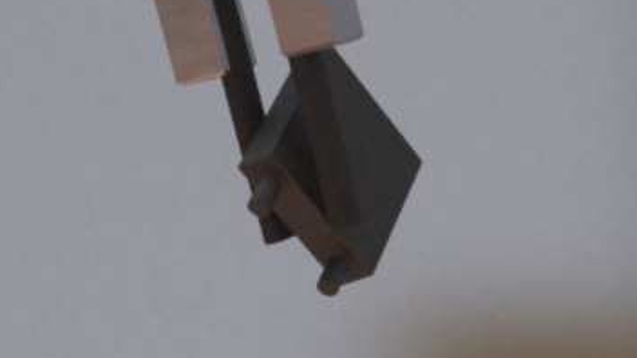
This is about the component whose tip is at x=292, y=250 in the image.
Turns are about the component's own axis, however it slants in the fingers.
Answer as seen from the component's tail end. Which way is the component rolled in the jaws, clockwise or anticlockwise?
clockwise

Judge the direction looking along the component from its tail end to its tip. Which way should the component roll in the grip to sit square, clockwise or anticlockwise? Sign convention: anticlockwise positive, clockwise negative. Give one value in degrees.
+9.4
